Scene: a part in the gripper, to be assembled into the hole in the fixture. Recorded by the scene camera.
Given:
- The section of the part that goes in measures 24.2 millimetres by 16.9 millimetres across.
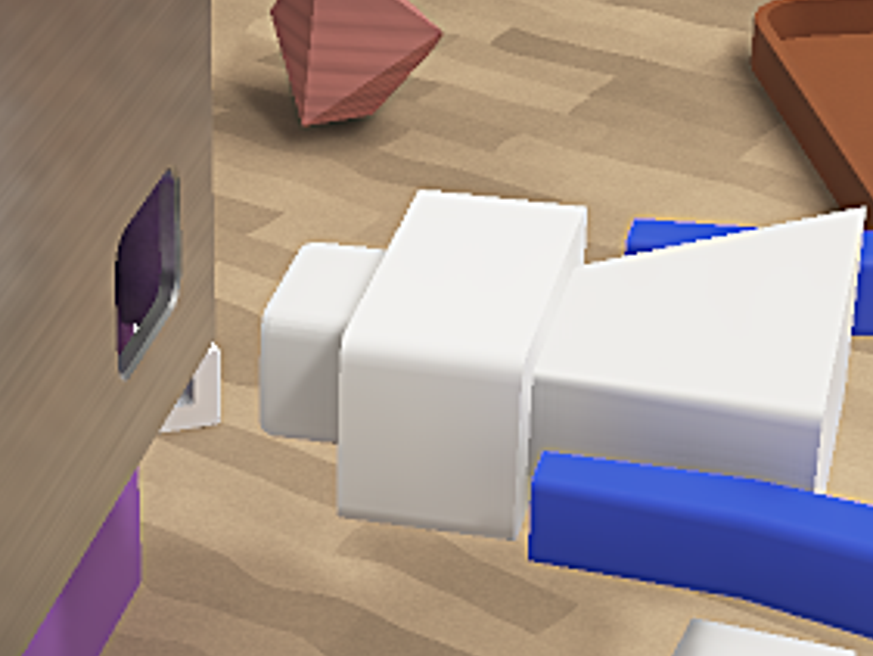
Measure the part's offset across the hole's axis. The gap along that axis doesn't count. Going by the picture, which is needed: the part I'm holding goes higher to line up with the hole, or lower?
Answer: higher

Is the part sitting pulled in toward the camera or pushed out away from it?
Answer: Pulled in toward the camera, 11.4 mm.
